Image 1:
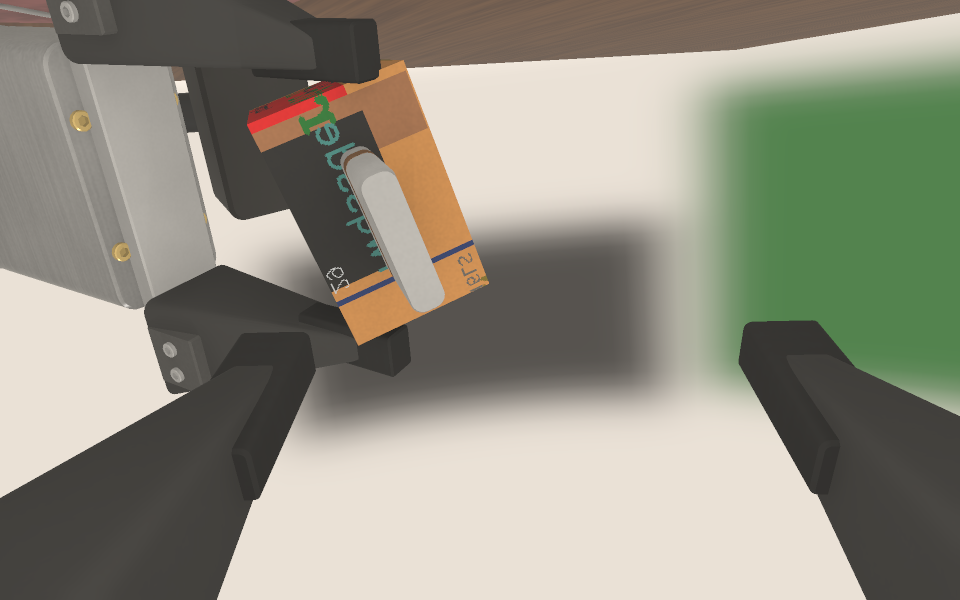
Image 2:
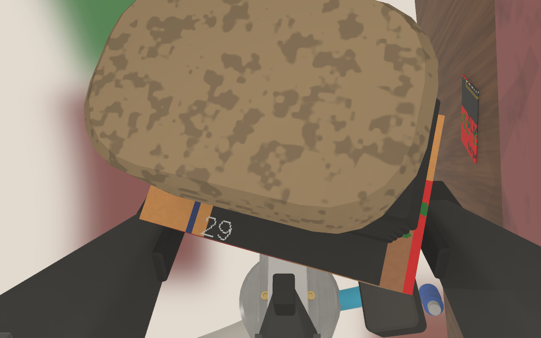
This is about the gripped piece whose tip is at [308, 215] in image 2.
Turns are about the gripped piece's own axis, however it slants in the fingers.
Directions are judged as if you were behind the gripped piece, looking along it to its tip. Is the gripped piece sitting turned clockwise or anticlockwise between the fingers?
clockwise
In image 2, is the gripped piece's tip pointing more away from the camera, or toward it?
away
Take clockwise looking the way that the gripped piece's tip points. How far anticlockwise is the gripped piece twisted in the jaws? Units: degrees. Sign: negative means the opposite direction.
-16
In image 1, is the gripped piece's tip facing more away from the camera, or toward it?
toward
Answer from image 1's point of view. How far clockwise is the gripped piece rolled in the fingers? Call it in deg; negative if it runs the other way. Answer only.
-16
